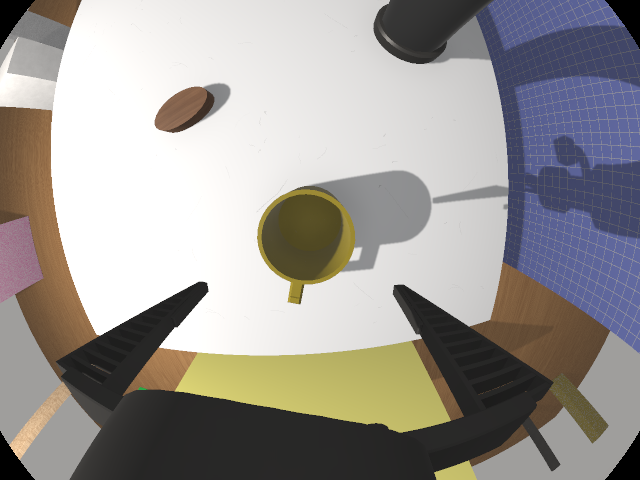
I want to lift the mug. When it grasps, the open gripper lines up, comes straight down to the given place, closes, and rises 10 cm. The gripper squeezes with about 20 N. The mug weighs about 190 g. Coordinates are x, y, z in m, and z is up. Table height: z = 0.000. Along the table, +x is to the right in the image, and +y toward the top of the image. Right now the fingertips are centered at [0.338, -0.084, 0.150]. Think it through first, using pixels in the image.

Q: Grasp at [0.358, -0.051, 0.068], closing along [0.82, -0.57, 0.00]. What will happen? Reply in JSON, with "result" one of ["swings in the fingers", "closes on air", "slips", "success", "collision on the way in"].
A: Open fingertips: [282, 169] and [378, 235]
Their height above the table: 0.068 m
Way in: clear.
The fingers overlap it by 0.013 m from their tips.
They meet a corner or a slope.
That's too steep for friction to hold.
Answer: {"result": "slips"}
